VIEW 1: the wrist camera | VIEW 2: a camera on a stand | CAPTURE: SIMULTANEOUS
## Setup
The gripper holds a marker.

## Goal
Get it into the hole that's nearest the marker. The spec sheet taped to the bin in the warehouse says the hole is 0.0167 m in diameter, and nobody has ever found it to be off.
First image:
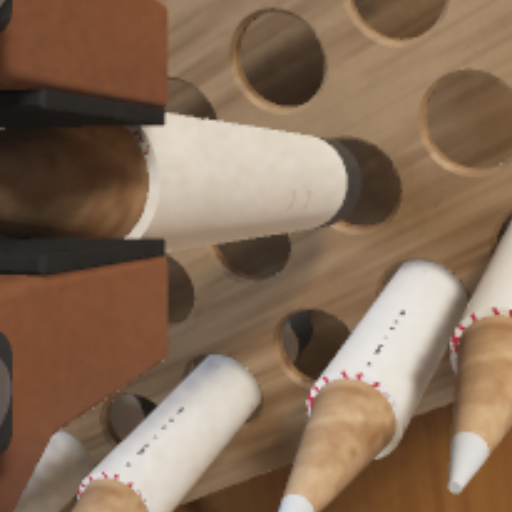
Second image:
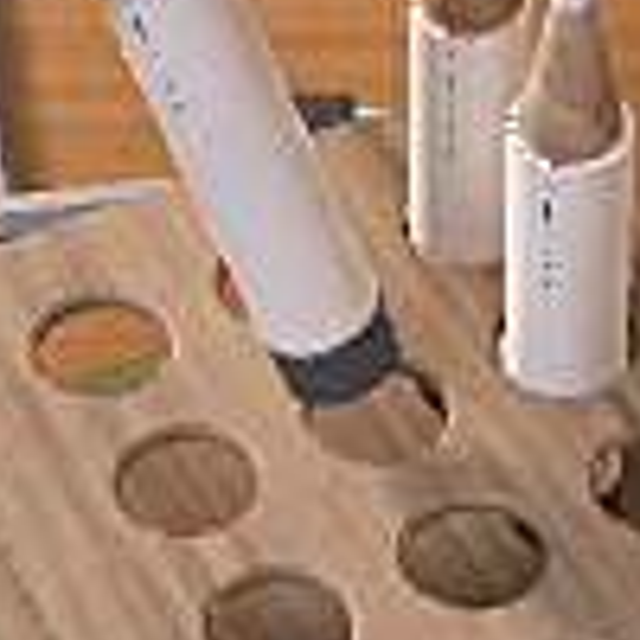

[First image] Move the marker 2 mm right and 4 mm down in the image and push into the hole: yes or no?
No. Tilt the marker's back end 4° left and 19° down in the image, pivoting on its leading end. Then make that move, and guide it straight in.
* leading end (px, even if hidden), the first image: [320, 182]
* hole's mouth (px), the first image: [352, 186]
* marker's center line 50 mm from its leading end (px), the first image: [170, 182]
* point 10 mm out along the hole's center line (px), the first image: [330, 206]
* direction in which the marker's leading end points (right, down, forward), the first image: [0.19, 0.00, 0.98]
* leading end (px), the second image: [345, 367]
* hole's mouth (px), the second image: [379, 409]
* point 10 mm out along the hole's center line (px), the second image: [378, 350]
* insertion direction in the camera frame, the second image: [0.06, 0.72, 0.69]
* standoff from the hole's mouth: 9 mm
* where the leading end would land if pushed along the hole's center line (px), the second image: [346, 420]
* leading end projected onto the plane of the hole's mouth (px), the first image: [340, 165]
